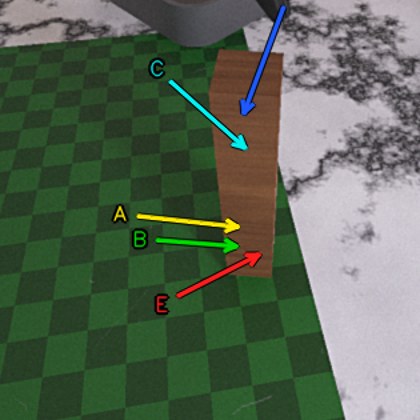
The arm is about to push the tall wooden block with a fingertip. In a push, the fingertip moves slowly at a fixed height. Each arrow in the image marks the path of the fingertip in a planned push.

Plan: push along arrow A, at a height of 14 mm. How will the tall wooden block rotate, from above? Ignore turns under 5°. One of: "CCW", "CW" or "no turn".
CW
